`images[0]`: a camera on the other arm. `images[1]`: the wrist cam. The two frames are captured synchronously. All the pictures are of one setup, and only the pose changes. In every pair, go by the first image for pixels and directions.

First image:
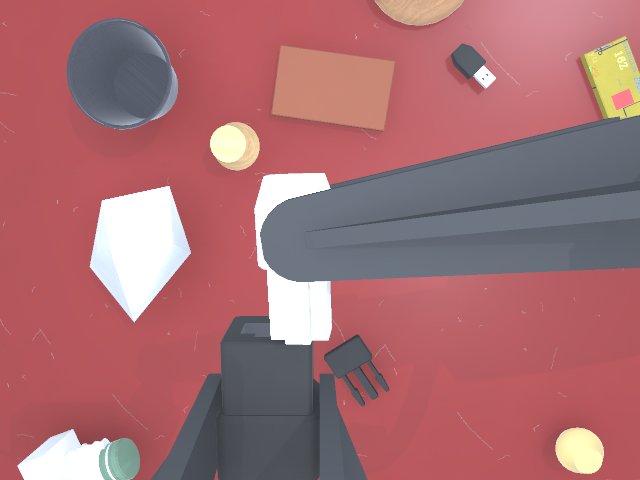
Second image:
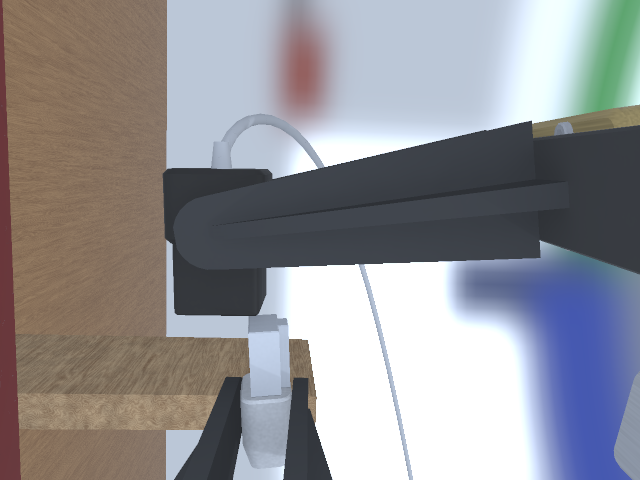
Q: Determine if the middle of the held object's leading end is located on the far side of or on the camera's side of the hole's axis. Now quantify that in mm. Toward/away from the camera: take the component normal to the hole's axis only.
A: 10.7 mm to the camera's side

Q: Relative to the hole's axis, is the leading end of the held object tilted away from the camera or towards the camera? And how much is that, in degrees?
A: 2° away

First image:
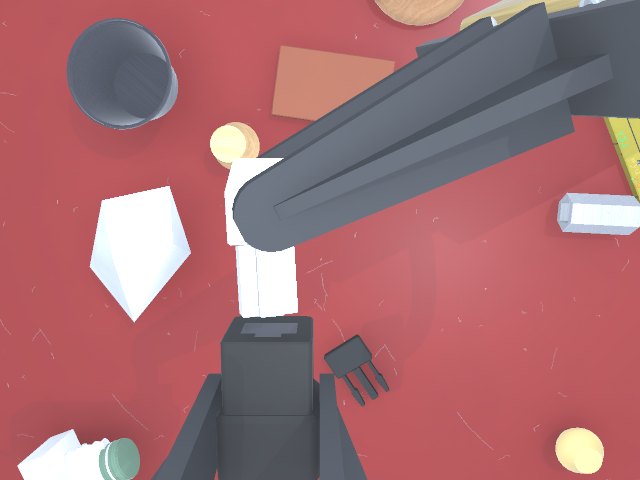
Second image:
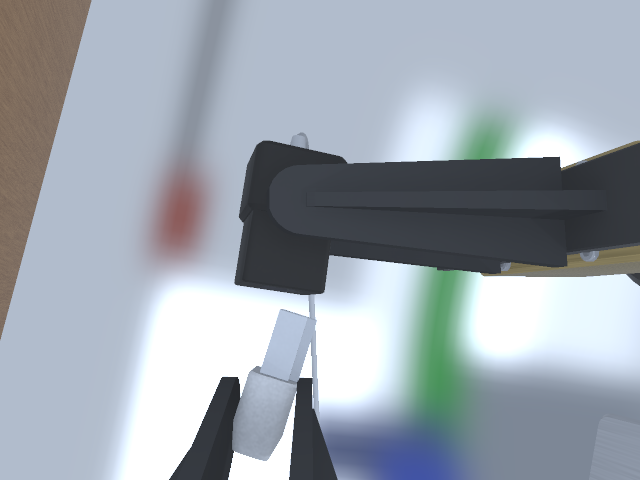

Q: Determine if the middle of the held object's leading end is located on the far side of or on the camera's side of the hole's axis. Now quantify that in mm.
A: 5.2 mm to the camera's side

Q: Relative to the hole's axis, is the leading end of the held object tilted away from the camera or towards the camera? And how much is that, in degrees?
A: 9° towards

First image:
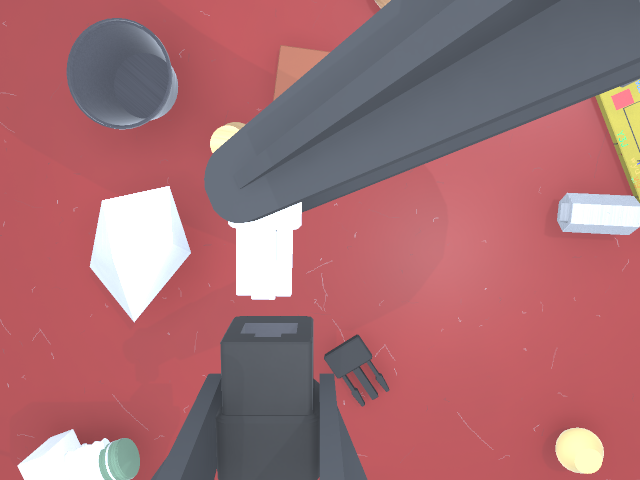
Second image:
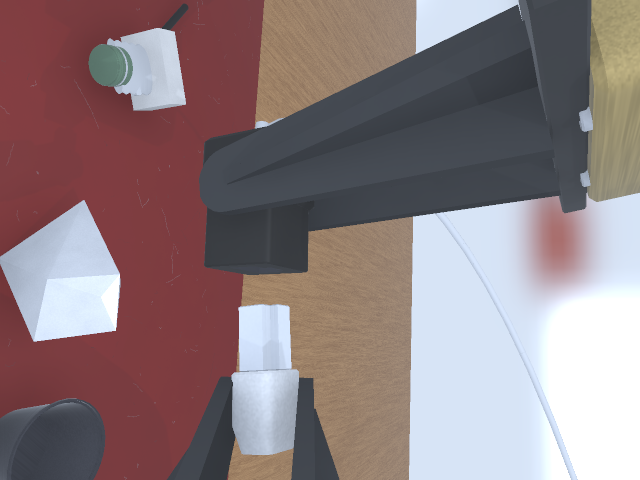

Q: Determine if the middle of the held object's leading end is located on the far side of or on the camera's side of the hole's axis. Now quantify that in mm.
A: 1.8 mm to the camera's side

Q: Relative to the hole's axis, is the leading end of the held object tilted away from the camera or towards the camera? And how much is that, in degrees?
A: 5° away

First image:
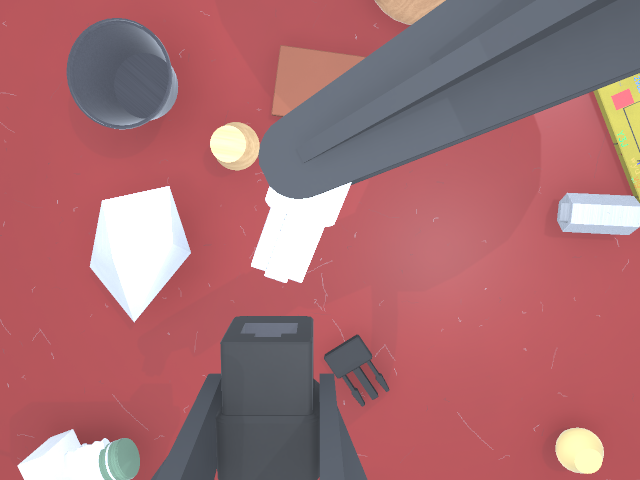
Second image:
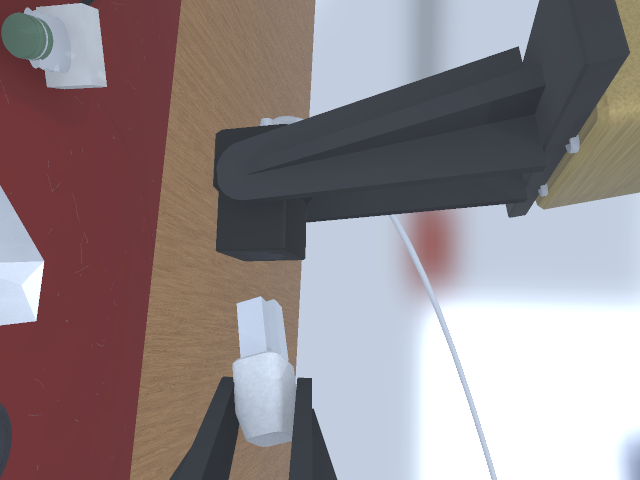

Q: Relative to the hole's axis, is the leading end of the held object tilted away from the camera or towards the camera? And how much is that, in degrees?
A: 18° away
